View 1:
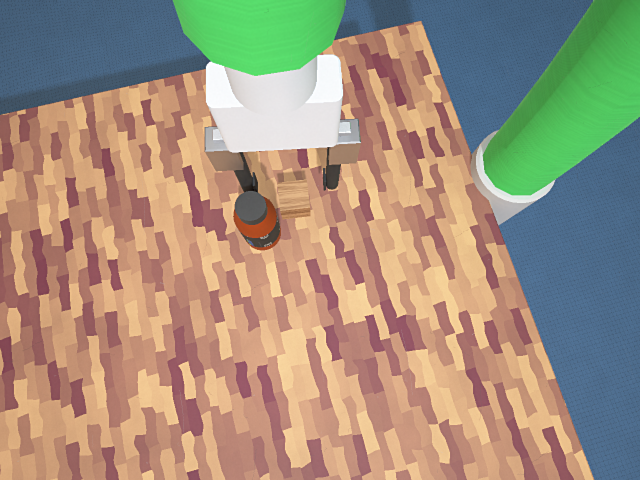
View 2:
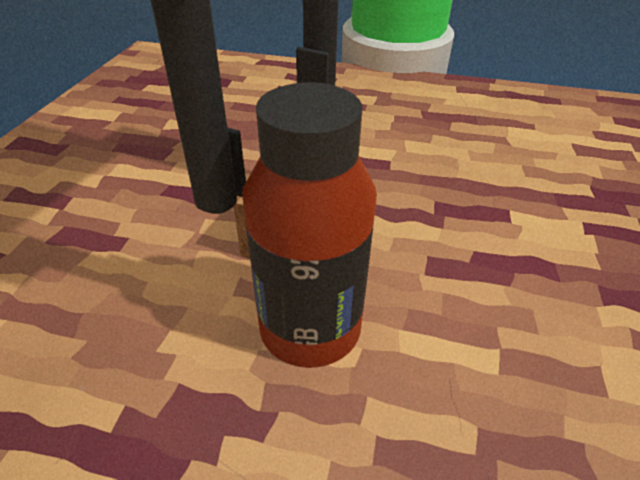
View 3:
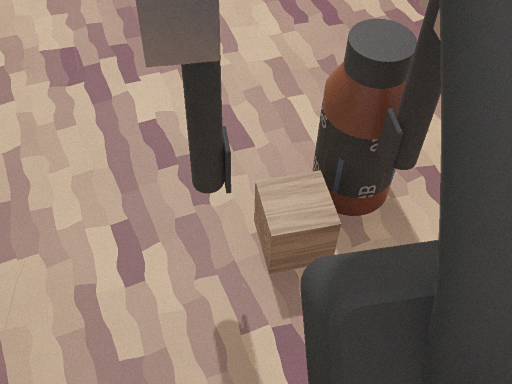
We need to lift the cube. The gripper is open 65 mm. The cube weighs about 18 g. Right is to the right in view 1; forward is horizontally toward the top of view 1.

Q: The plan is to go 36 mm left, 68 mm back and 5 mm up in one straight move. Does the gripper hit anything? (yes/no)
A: yes
